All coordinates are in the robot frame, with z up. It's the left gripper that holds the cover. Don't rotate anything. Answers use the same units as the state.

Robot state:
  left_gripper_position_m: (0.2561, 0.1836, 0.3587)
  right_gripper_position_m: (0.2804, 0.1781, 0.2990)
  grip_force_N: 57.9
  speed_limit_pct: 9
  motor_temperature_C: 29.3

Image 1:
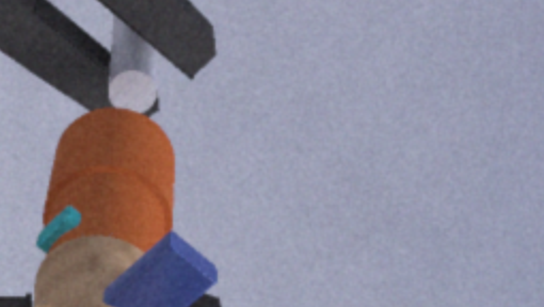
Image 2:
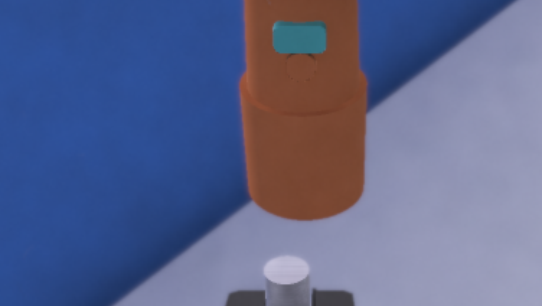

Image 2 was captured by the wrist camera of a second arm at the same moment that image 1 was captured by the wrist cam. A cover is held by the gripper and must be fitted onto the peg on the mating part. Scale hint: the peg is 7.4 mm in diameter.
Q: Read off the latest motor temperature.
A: 29.3 C
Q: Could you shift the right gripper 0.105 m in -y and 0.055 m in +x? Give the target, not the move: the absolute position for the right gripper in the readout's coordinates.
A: (0.3354, 0.0731, 0.2990)
